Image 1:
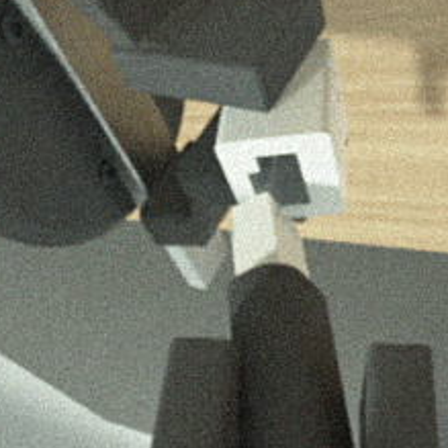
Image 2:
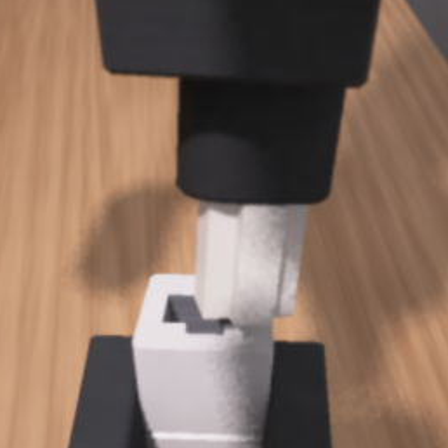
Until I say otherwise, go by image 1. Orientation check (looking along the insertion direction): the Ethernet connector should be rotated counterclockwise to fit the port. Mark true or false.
False
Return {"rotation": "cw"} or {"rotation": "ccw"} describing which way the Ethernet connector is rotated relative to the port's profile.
{"rotation": "ccw"}
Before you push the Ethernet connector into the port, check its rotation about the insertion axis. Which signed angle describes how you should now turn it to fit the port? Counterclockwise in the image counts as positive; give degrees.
-14°
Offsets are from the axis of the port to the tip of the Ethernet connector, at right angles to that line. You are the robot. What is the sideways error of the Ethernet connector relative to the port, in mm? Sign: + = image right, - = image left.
-2.2 mm
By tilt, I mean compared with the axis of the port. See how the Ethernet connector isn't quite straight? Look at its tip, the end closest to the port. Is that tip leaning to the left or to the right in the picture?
Left
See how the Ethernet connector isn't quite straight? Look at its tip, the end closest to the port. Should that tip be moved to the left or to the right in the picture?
Right
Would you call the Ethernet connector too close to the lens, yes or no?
No
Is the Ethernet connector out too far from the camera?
Yes
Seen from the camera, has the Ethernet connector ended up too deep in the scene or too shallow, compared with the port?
Too deep
